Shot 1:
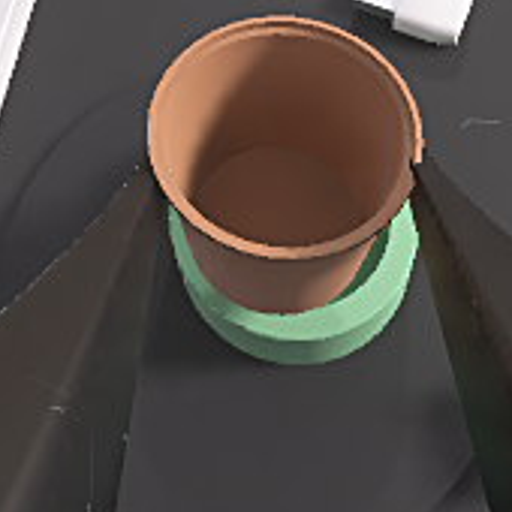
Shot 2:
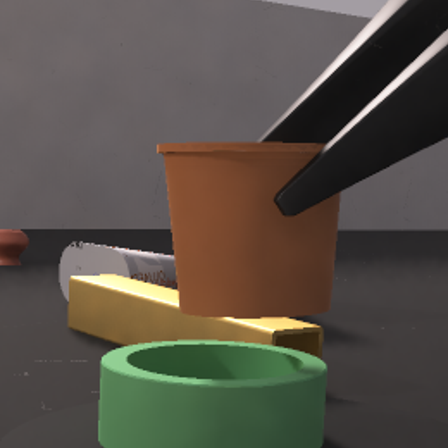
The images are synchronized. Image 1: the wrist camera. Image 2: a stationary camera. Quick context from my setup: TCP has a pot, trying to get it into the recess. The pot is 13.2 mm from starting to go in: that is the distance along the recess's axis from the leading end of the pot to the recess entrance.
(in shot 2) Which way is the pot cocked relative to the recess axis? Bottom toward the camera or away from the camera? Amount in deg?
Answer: toward, 2°
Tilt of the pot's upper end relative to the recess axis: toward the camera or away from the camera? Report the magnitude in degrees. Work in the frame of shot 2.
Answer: away, 2°
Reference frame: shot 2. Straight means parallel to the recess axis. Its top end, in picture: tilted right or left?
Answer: left
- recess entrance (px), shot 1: x=291, y=211
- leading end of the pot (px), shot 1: x=275, y=224
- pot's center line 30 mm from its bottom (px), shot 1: x=281, y=154
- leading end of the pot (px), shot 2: x=255, y=309
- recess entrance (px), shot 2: x=216, y=360
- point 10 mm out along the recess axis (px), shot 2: x=218, y=320
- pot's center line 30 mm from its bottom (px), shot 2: x=255, y=186
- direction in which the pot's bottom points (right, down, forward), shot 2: [0.00, 1.00, 0.07]
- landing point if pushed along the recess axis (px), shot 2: x=253, y=362
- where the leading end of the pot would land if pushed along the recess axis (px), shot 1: x=277, y=248
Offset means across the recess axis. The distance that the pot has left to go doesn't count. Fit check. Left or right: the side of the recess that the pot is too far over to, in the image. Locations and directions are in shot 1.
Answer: Left
